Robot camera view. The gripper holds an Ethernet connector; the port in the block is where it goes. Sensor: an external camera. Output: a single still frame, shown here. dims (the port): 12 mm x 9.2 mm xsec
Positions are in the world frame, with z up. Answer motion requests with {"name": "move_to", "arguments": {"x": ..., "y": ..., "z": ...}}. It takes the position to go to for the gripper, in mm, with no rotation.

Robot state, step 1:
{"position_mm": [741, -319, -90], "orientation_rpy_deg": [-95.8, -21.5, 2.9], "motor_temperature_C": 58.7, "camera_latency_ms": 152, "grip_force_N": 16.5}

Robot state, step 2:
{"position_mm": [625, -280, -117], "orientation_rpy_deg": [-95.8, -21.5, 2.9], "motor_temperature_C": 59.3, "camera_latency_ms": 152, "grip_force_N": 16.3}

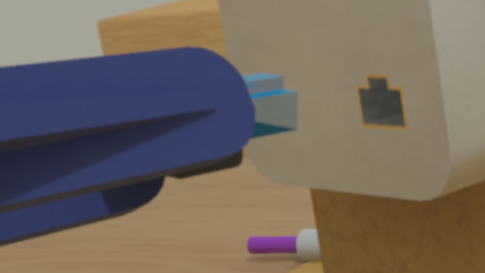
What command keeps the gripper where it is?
{"name": "move_to", "arguments": {"x": 625, "y": -280, "z": -117}}
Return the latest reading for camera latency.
152 ms
